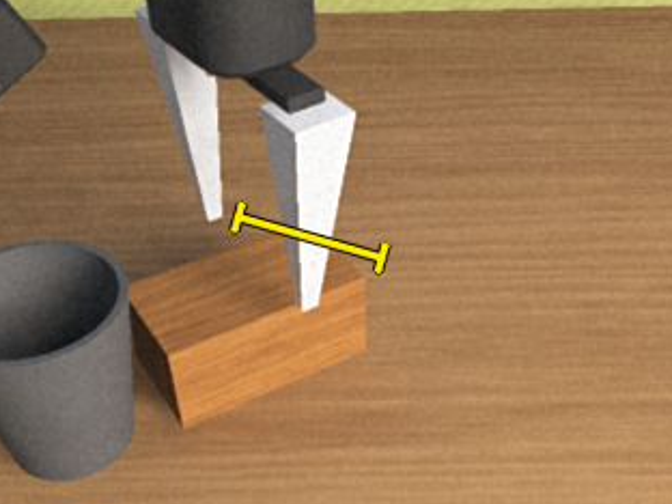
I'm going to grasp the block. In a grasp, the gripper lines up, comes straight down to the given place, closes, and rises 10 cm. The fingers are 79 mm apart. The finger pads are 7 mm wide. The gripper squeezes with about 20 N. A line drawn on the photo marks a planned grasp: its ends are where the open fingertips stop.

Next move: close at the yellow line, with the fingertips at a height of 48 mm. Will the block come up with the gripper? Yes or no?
No
